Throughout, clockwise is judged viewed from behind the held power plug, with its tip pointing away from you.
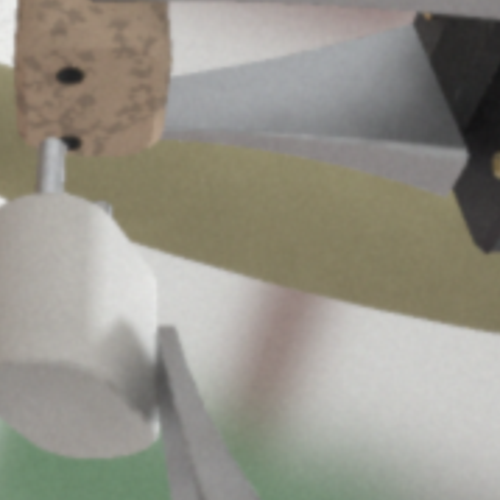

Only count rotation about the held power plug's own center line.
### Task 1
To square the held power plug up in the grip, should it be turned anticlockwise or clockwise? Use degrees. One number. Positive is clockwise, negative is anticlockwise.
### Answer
+26
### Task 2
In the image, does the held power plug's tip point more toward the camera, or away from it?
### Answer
away
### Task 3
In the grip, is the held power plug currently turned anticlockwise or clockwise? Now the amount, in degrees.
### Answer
anticlockwise, 26 degrees
